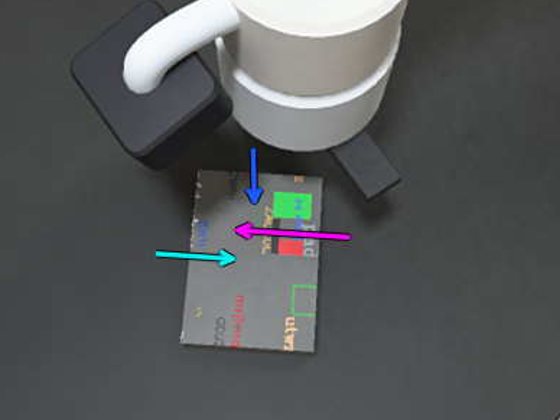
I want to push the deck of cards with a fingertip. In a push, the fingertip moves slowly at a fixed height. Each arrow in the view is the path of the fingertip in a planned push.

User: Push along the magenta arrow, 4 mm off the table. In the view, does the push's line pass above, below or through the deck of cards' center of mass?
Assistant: Above it

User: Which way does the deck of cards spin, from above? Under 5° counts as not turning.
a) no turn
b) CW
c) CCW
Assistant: c
